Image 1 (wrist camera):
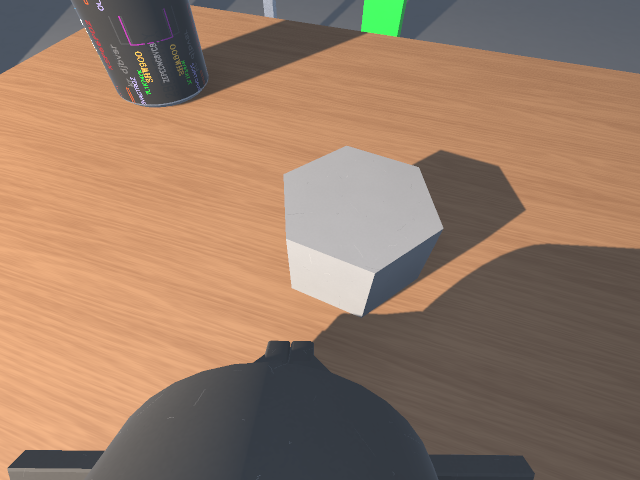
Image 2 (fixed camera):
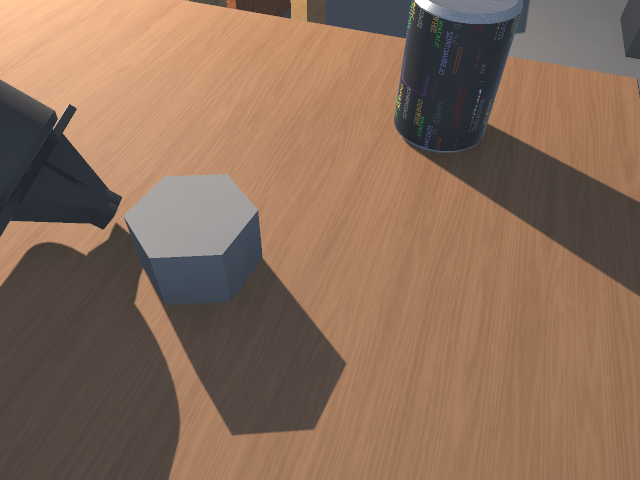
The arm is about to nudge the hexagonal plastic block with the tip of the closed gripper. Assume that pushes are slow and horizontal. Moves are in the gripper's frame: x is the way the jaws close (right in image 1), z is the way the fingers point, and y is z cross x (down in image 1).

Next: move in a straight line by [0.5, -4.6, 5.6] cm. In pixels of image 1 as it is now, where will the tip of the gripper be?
[309, 222]

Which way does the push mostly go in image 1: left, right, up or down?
up

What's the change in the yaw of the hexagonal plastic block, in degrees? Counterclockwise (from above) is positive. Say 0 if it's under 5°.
-40
